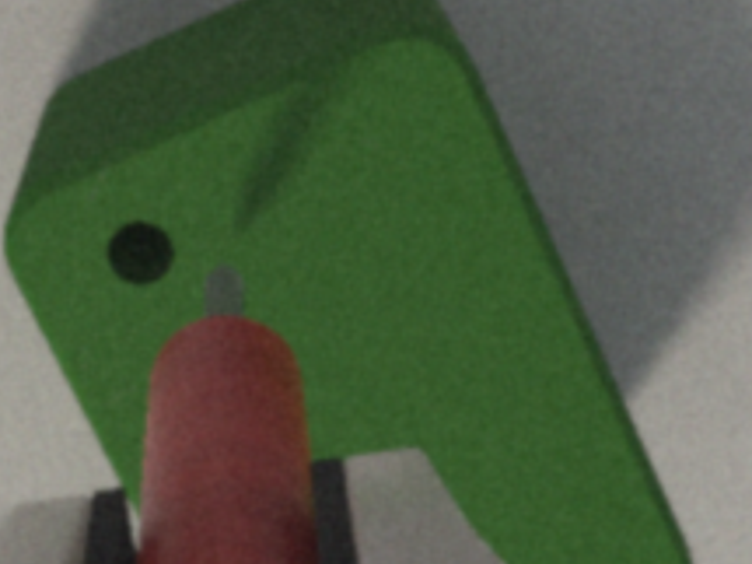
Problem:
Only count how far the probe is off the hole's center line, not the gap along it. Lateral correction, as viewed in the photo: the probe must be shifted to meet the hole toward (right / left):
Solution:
Left
